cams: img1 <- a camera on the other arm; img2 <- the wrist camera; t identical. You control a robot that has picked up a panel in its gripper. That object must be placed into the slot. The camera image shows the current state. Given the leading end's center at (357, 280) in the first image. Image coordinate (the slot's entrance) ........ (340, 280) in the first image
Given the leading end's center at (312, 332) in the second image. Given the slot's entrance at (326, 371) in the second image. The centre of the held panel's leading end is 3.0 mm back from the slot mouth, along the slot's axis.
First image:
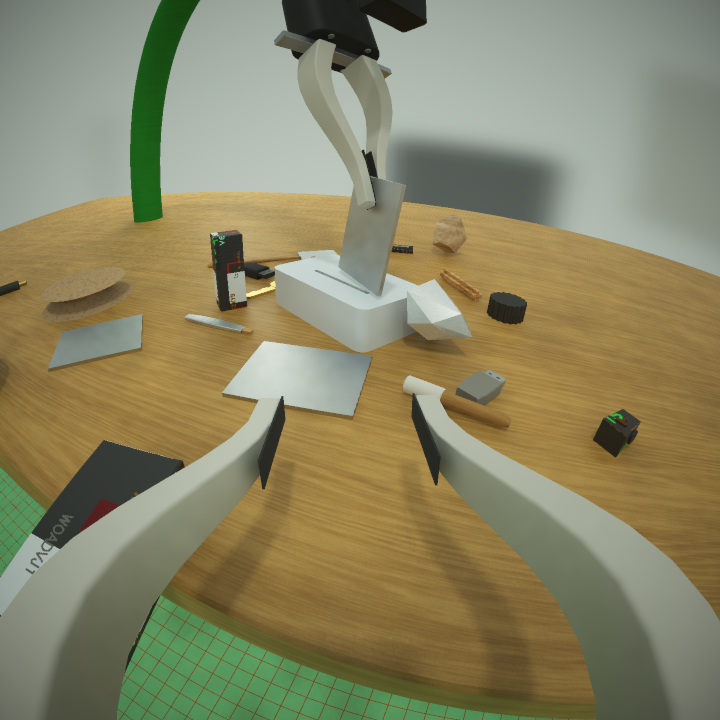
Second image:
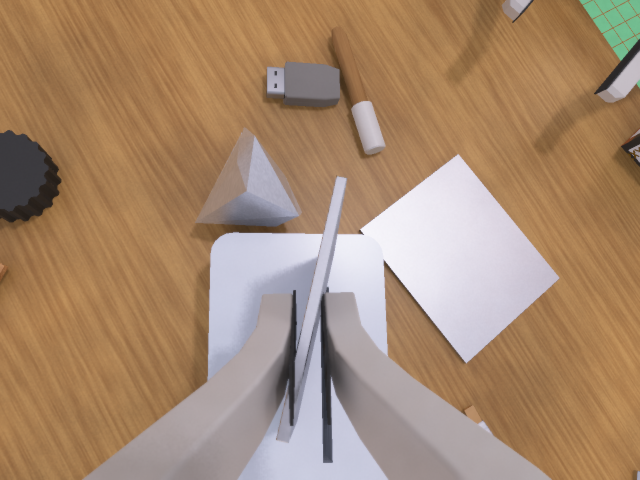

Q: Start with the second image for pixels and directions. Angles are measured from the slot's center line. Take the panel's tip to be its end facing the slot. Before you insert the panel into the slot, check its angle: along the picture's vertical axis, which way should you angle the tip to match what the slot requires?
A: Up
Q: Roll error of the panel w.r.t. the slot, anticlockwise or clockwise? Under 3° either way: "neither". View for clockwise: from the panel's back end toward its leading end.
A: Clockwise
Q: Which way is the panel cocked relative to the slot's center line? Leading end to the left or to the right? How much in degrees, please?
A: Right, 8°
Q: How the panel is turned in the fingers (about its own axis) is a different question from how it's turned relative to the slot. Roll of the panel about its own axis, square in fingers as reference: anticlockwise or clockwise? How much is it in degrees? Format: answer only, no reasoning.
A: Clockwise, 14°
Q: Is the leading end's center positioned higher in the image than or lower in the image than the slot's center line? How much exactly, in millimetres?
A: Higher, 12.5 mm
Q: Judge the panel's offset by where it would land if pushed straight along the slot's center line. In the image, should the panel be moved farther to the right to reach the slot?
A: Yes
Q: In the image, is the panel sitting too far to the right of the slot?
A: No
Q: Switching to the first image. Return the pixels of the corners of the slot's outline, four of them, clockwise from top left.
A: (313, 270), (317, 269), (370, 293), (366, 294)
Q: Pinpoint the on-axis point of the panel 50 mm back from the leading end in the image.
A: (373, 205)
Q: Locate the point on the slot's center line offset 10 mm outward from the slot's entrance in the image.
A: (340, 266)
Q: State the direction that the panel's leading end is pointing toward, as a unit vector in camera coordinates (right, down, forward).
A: [-0.19, 0.86, 0.47]
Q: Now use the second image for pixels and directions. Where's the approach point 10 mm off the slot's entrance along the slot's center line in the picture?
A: (331, 372)
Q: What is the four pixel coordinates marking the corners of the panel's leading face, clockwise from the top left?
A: (327, 251), (334, 252), (297, 421), (289, 419)
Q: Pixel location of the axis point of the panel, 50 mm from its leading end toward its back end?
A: (313, 311)
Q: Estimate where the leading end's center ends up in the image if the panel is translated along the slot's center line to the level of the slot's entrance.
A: (311, 333)
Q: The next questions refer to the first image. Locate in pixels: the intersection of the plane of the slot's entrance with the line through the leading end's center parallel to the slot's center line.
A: (357, 284)
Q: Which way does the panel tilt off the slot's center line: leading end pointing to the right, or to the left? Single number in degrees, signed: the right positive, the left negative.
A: -8
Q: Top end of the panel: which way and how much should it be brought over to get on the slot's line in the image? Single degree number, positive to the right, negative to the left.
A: -8°
